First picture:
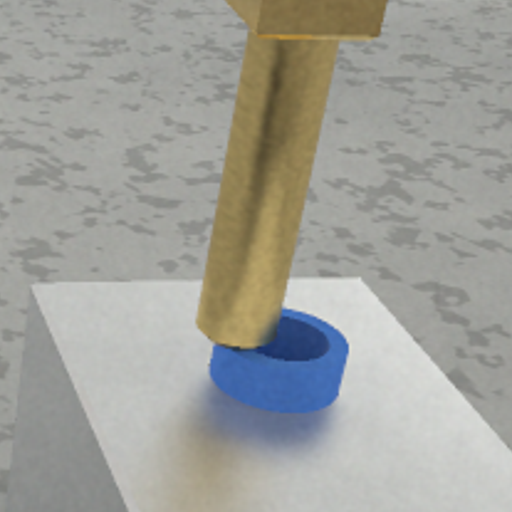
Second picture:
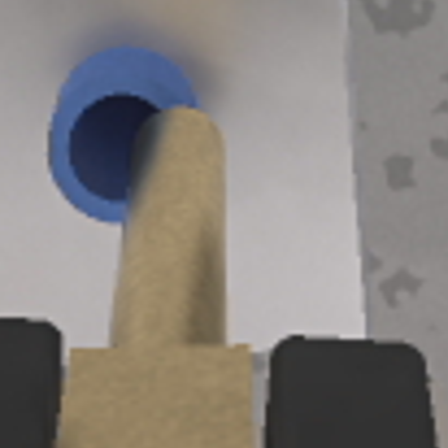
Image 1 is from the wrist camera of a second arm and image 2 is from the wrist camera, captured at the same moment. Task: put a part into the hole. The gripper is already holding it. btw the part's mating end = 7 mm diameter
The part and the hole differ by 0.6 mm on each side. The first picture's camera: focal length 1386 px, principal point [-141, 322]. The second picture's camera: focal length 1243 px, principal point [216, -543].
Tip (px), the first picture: [234, 335]
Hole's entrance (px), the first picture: [282, 337]
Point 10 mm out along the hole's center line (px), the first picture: [304, 235]
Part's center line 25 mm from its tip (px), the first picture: [288, 62]
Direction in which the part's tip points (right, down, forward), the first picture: [-0.04, 0.87, 0.50]
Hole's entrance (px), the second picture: [121, 148]
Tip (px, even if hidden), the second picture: [179, 148]
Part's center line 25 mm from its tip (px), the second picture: [164, 386]
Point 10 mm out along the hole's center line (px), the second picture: [110, 226]
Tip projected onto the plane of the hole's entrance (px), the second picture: [179, 147]
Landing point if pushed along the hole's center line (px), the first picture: [233, 337]
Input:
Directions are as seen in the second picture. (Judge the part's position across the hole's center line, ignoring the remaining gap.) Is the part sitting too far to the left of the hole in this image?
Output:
No
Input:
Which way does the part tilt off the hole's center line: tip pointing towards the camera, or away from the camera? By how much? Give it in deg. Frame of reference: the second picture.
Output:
0 degrees
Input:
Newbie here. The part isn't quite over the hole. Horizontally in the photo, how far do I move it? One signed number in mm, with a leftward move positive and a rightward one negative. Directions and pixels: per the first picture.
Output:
-4 mm
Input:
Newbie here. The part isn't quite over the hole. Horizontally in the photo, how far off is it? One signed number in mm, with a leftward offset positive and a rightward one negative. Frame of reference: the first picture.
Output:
+4 mm
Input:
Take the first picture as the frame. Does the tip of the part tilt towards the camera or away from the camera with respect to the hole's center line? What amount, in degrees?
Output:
0 degrees
